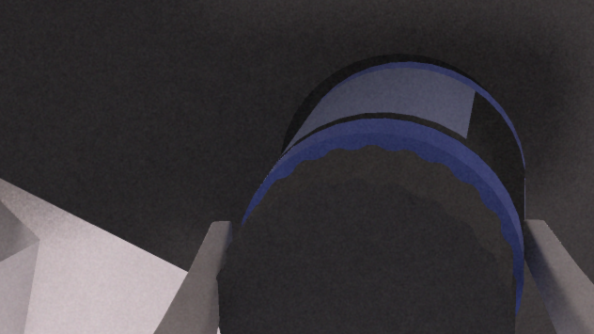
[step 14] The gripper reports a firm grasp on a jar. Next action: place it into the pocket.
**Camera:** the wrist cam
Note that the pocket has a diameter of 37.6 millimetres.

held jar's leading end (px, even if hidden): (409, 170)
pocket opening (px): (397, 170)
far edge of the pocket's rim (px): (421, 275)
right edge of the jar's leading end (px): (510, 153)
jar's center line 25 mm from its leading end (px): (390, 229)
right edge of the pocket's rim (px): (513, 143)
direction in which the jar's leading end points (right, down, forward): [0.19, -0.34, 0.92]
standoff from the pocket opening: 4.6 mm
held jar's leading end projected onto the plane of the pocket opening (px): (407, 161)
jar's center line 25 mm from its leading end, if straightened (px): (423, 228)
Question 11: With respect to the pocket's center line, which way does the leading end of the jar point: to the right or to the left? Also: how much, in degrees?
10 degrees right
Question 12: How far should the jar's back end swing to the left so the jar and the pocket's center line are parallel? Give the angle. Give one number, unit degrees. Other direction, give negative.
-10
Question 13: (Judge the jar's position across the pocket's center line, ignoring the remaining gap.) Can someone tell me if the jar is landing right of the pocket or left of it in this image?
It's landing right of it.
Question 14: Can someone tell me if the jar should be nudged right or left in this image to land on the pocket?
It should be nudged left.
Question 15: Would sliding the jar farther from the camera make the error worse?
No
